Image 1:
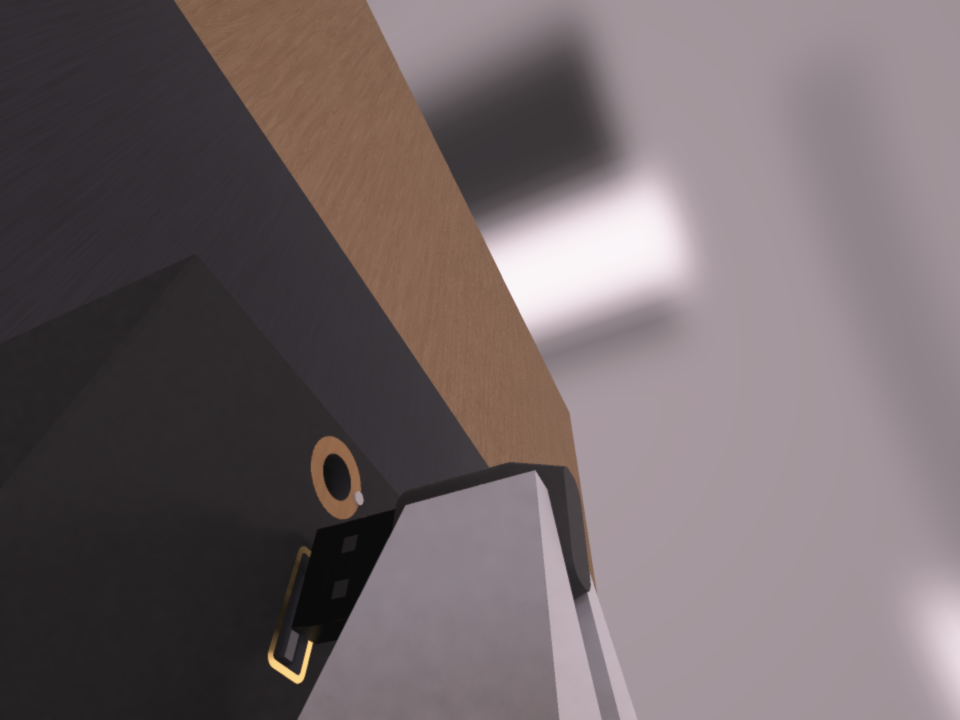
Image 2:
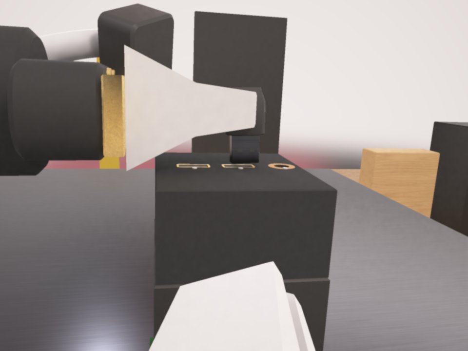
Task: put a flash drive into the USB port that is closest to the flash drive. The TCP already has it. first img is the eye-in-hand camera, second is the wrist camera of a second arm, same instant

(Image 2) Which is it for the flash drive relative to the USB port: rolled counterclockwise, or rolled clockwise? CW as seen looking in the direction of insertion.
counterclockwise
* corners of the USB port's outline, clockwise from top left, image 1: (302,551), (325,571), (299,677), (271,657)
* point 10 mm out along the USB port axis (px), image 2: (239,142)
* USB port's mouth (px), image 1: (301,610)
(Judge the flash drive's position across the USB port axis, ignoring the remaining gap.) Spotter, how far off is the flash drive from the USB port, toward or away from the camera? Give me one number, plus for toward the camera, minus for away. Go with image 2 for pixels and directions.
-1 mm
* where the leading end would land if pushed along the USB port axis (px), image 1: (304,586)
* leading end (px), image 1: (315,584)
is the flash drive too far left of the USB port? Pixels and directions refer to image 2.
no
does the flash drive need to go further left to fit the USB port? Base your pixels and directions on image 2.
yes
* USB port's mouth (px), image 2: (238,166)
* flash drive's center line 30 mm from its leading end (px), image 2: (245,91)
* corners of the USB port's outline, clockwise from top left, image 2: (223,164), (251,164), (253,167), (225,167)
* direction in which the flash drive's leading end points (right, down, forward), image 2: [-0.01, 0.98, 0.21]
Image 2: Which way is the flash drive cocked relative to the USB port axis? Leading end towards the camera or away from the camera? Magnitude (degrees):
towards, 0.9°
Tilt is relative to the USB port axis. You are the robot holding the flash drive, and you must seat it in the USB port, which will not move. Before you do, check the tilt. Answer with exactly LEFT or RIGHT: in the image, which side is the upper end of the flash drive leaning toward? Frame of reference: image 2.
LEFT
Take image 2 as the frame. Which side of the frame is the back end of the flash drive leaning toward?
Left
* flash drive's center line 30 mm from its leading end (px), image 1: (561,528)
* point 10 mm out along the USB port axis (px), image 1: (377,593)
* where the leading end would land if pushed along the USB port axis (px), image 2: (244,165)
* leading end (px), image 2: (244,162)
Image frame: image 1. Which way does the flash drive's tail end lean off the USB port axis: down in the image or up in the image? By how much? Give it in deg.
down, 0.8°
